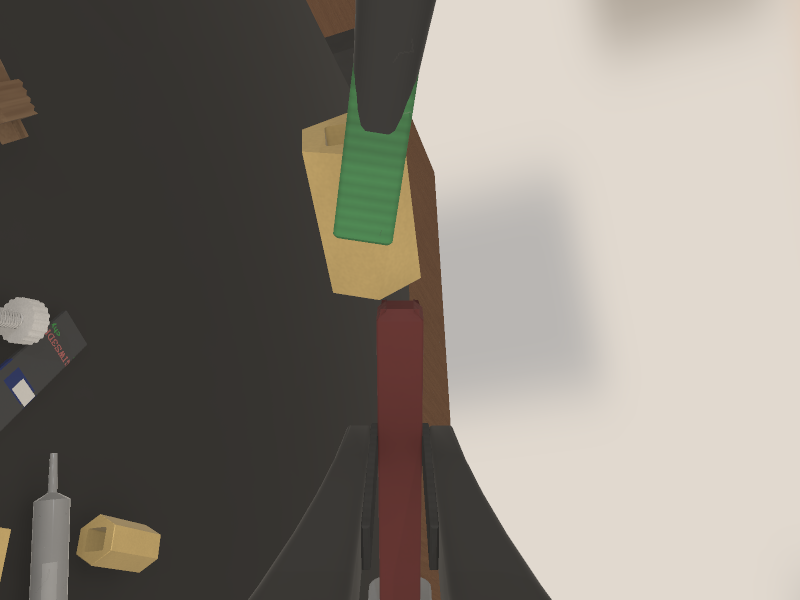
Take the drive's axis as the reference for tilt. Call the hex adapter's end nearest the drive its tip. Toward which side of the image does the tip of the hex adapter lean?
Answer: Right
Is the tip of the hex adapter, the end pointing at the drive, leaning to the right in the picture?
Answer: Yes
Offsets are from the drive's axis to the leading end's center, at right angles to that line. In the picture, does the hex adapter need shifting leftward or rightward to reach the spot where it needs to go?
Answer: It needs shifting rightward.
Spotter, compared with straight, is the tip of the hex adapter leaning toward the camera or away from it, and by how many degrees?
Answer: Away from the camera, 18°
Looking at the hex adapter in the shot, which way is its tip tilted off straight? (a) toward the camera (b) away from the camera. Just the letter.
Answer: b
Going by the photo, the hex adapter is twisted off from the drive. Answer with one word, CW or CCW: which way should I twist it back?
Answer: CW
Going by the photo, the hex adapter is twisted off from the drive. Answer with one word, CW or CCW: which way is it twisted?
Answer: CCW
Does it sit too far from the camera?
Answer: Yes.
